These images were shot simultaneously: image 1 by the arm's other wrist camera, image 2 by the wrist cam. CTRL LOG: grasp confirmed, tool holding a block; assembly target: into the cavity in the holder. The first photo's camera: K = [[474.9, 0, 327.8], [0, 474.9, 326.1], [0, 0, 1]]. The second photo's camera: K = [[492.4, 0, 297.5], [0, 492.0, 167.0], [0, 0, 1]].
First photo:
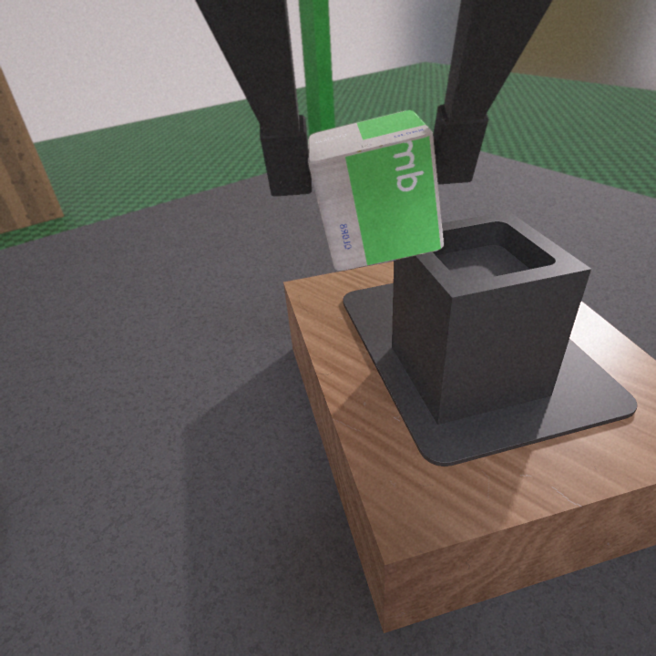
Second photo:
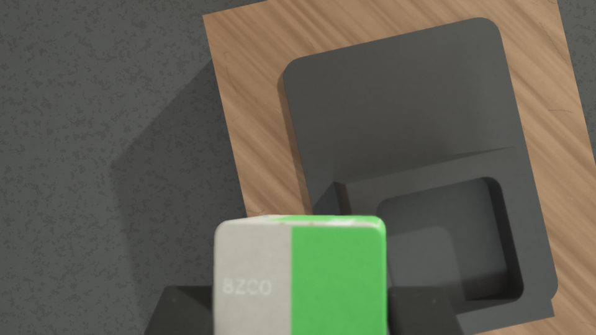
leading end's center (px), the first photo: [382, 238]
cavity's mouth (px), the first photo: [484, 248]
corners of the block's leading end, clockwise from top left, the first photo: [332, 230], [422, 209], [444, 249], [336, 272]
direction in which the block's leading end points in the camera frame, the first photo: [0.22, 0.80, 0.55]
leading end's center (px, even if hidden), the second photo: [319, 281]
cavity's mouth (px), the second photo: [449, 250]
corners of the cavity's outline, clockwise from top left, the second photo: [372, 201], [498, 173], [527, 299], [401, 326]
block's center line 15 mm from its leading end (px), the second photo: [308, 294]
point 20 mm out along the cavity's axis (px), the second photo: [480, 266]
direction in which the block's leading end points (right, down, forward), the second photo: [0.17, 0.06, 0.98]
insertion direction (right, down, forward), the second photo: [0.01, 0.01, 1.00]
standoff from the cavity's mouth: 8.2 mm
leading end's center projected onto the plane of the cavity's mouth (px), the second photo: [318, 273]
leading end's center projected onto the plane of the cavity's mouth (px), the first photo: [382, 265]

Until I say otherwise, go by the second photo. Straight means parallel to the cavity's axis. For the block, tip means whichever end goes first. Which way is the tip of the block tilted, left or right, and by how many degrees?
Right, 9 degrees

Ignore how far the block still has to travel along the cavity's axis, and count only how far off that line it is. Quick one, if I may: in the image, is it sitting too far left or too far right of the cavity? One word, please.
left

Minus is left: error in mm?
-30.5 mm

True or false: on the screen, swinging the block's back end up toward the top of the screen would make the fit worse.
True

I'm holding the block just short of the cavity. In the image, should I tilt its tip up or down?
Up

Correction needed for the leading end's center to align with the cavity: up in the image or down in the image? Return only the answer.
up

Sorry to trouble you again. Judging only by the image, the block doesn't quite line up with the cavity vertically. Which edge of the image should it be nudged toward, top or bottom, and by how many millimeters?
Top, 5.4 mm

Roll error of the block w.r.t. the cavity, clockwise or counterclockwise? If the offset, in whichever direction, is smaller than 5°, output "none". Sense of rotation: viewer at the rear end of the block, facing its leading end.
clockwise
